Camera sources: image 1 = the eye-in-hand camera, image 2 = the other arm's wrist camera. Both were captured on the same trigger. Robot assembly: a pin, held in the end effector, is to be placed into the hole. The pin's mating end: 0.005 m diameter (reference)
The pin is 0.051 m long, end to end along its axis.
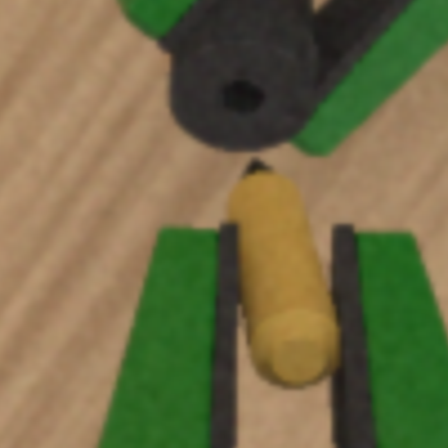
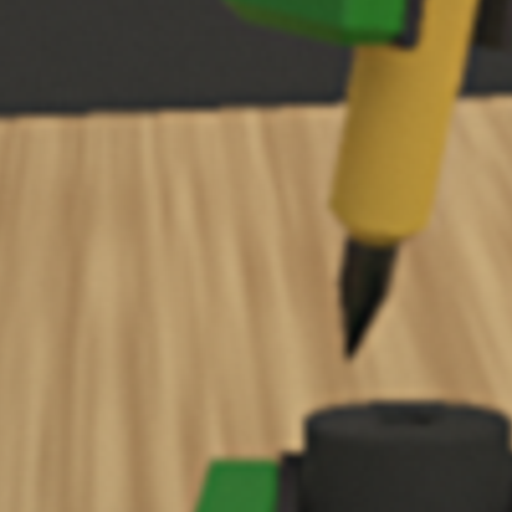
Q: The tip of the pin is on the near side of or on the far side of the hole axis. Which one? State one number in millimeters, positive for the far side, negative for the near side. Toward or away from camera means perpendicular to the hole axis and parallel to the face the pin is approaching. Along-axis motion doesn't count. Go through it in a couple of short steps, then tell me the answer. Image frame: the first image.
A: The first image: tip at (254, 159), hole at (242, 100)
The second image: tip at (348, 360), hole at (407, 417)
Let g be the gap along the axis, d the offset away from the first image's camera, and s the offset to the right in the first image
s ≈ 1.7 mm
In the first image it looks 7.5 mm out along the axis: 0.65 g + 0.76 d - 0.01 s = 7.5
In the second image it looks 5.2 mm out along the axis: 0.98 g + 0.14 d - 0.14 s = 5.2
Solving: g = 4.7 mm, d = 5.9 mm
So: +5.9
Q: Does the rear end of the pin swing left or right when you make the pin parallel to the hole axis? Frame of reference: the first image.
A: left
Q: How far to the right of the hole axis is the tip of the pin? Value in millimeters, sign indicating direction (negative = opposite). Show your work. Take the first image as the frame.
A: Tip at (254, 159), hole at (242, 100)
Gap along the axis ≈ 4.8 mm
Pushed straight in, it lands at (254, 134)
Its miss has a component of 13.3 px right
Scale that way ≈ 7.87 px/mm
Offset = 13.3 / 7.87 = 1.7 mm
So: +1.7
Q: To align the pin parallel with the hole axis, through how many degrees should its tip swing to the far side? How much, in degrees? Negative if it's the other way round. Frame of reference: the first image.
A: -20
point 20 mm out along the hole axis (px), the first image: (239, 211)
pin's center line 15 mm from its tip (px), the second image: (379, 210)
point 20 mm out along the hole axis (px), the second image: (408, 195)
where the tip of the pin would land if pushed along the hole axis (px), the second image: (348, 411)
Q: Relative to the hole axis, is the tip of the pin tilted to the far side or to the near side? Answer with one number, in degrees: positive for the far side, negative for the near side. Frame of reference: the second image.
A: +18
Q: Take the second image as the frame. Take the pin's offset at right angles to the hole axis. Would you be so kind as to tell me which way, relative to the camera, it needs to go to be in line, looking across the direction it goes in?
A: Toward the camera
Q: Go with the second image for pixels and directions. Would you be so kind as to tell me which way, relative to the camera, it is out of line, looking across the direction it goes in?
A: Away from the camera
